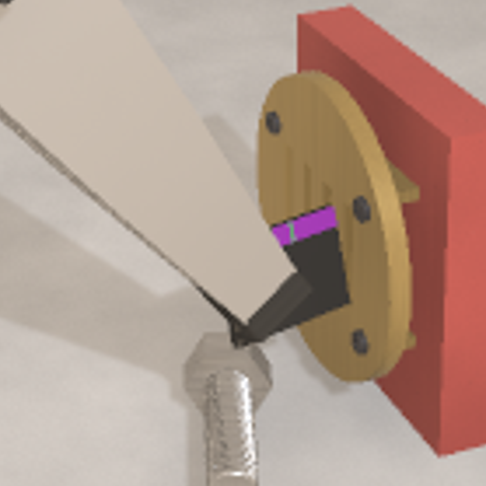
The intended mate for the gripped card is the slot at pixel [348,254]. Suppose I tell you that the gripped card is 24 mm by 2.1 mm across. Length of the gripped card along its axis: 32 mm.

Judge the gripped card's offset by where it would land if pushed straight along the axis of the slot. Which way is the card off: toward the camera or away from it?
Toward the camera, 5 mm.

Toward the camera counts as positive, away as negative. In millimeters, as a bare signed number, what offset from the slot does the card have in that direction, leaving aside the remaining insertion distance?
5

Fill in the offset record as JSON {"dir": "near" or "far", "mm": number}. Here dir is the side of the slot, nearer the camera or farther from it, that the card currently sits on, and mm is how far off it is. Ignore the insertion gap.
{"dir": "near", "mm": 5}

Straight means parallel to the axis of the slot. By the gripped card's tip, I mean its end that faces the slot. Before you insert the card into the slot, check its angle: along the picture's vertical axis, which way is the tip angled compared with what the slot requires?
Up

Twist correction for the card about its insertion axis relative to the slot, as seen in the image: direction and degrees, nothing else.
clockwise 15°

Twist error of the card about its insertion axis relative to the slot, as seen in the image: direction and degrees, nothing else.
counterclockwise 15°

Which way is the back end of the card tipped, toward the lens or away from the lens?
Toward the lens

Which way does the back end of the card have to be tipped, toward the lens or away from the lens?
Away from the lens
